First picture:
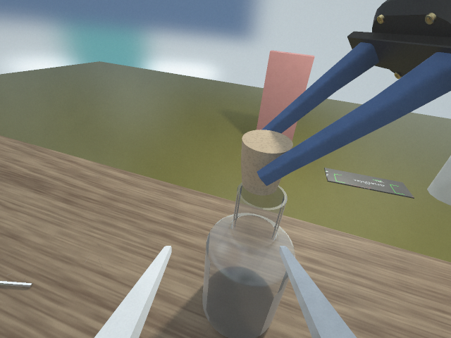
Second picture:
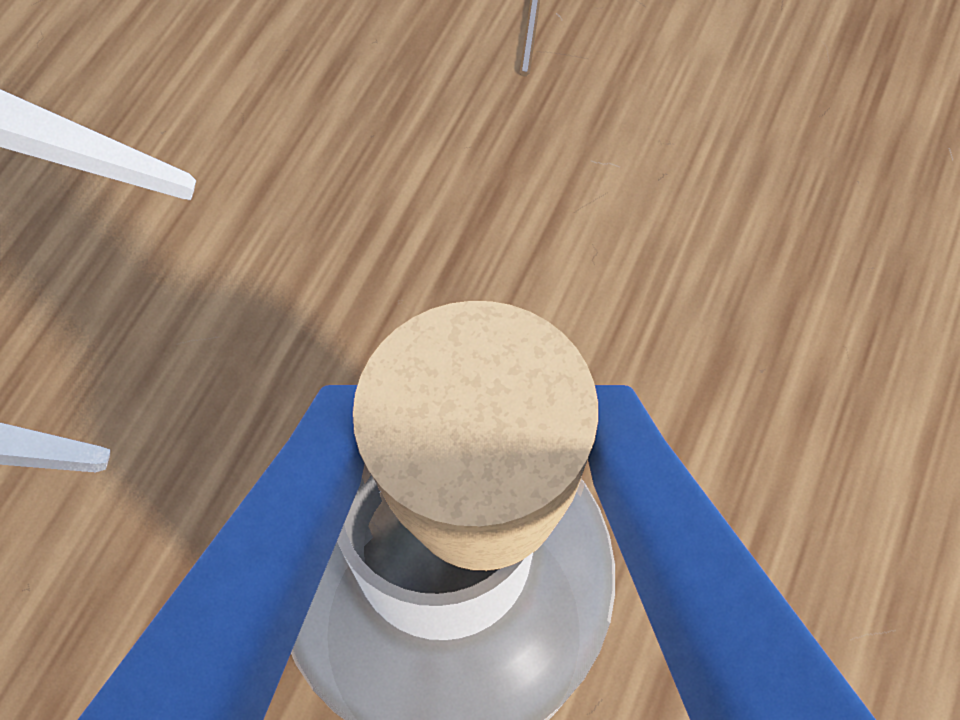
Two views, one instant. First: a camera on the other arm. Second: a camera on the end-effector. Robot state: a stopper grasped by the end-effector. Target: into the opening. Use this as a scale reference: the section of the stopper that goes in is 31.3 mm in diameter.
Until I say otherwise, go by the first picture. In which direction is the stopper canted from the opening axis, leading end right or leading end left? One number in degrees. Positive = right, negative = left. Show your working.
Leading end at [259, 183]
30 mm back along its center line: [265, 148]
If it were straight, that would be at [267, 147]
The difference has a component of 1.0 px left
At about 1.5 px/mm, that's 1.0 / 1.5 = 0.7 mm
Its rear end leans asin(0.7 / 30) = 1° that way, so its leading end points right
Final answer: 1
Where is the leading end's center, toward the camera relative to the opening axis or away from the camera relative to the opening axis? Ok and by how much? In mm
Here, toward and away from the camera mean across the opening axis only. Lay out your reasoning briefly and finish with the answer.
The first picture: leading end at [259, 183], opening at [262, 192]
The second picture: leading end at [483, 492], opening at [436, 498]
Let g be the gap along the axis, d the offset away from the first picture's camera, and s the offset to the right in the first picture
s ≈ -3.1 mm
In the first picture it looks 6.2 mm out along the axis: 0.8 g + 0.59 d + 0.01 s = 6.2
In the second picture it looks 8.0 mm across the axis (right is positive): 0.87 d - 0.49 s = 8.0
Solving: g = 2.3 mm, d = 7.4 mm
Final answer: away, 7.4 mm
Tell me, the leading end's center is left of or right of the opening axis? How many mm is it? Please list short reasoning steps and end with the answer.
Leading end at [259, 183], opening at [262, 192]
Gap along the axis ≈ 2.3 mm
Pushed straight in, it lands at [259, 186]
Its miss has a component of 4.3 px left
Scale that way ≈ 1.38 px/mm
Offset = 4.3 / 1.38 = 3.1 mm
Final answer: left, 3.1 mm
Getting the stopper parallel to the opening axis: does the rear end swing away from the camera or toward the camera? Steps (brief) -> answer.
If it were straight, the stopper would be seen about 56° from end-on
It's seen about 53° from end-on
Its rear end leans 56 - 53 = 3° toward the camera, so its leading end points away from the camera
Final answer: away
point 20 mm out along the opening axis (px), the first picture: [267, 169]
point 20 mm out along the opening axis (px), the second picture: [431, 461]
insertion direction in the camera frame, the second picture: [0.00, 0.41, 0.91]
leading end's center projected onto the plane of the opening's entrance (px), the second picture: [483, 496]
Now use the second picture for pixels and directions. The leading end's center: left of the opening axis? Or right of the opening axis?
right
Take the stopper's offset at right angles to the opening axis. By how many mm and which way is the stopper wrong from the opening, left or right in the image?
8.0 mm right
